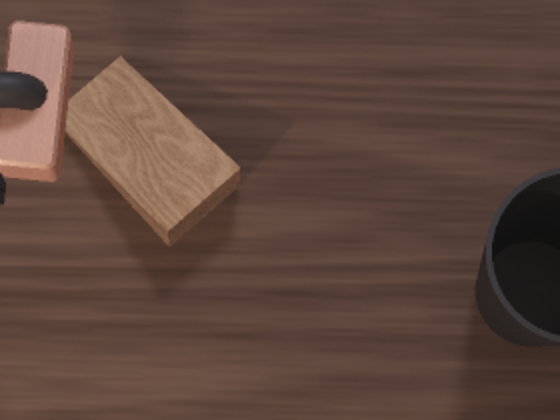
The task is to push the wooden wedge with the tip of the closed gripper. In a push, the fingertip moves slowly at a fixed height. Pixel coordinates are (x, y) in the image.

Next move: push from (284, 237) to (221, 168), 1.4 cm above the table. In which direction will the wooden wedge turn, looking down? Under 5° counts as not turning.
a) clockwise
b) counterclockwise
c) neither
b
